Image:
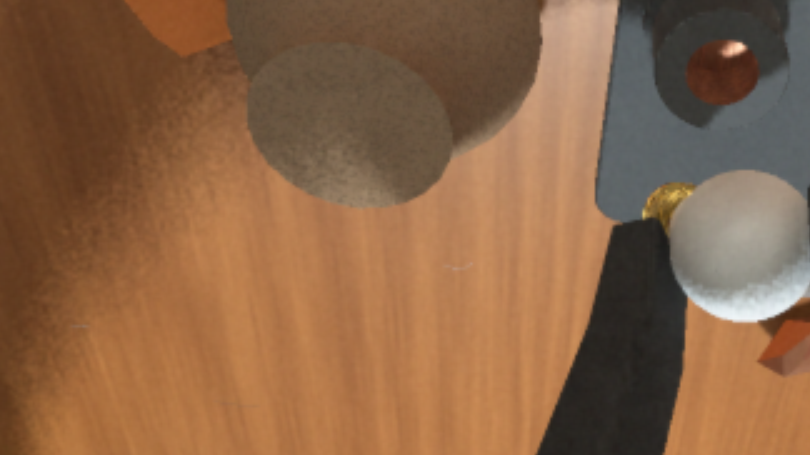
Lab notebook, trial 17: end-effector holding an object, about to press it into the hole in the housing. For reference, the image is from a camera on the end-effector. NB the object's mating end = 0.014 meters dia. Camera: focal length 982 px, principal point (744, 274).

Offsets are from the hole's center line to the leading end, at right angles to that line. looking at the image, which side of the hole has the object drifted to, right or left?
left

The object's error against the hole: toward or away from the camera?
Away

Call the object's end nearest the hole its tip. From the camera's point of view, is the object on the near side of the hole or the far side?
The far side.

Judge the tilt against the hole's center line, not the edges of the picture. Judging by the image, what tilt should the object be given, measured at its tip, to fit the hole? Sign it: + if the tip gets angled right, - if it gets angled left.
23°

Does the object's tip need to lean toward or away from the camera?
It needs to lean toward the camera.

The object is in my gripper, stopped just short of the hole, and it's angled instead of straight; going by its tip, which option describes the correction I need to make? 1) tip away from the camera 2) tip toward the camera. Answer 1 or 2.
2

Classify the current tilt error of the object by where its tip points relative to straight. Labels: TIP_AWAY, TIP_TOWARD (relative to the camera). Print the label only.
TIP_AWAY
